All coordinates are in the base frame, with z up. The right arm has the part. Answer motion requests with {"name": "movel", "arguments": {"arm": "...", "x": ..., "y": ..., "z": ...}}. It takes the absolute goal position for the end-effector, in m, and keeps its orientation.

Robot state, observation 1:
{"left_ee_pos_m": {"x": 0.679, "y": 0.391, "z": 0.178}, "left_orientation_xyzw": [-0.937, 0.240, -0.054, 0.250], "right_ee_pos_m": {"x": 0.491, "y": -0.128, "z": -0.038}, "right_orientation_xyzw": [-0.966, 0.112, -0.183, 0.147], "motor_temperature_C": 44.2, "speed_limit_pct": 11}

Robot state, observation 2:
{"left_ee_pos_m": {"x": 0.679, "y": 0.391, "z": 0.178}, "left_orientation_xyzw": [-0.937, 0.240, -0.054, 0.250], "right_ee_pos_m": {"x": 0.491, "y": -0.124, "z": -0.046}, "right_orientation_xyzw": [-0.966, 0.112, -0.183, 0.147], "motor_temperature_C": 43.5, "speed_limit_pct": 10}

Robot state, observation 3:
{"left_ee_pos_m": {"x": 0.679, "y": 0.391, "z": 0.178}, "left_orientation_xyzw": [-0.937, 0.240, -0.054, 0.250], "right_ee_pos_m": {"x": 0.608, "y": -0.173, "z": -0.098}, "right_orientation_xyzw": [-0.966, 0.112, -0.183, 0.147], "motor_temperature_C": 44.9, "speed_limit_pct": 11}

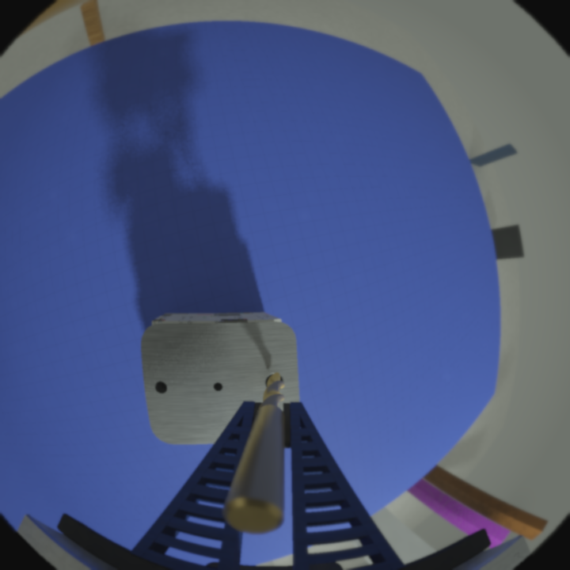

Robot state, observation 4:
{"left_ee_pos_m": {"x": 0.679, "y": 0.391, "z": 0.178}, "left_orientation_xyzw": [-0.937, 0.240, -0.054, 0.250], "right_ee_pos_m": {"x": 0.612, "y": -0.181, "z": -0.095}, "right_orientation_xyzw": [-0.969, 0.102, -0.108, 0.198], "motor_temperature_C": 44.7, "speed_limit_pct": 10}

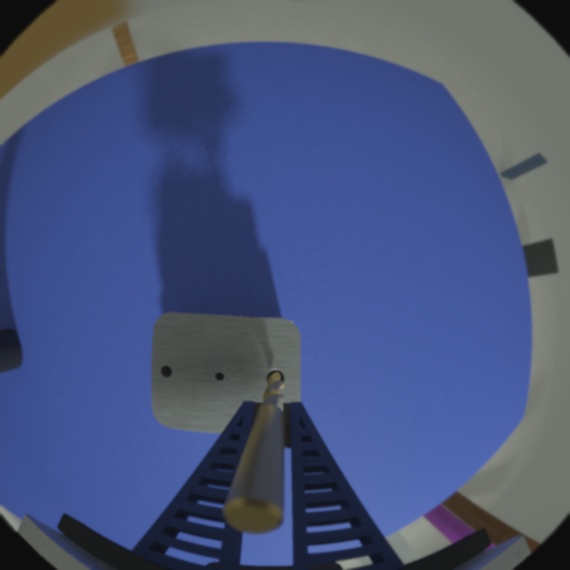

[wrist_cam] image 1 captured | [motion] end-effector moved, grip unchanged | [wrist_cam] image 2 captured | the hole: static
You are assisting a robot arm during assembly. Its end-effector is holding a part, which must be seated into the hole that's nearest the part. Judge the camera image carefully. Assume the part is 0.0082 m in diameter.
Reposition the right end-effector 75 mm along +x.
{"name": "movel", "arguments": {"arm": "right", "x": 0.687, "y": -0.181, "z": -0.095}}
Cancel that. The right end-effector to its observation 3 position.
{"name": "movel", "arguments": {"arm": "right", "x": 0.608, "y": -0.173, "z": -0.098}}
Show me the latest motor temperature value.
44.7 C
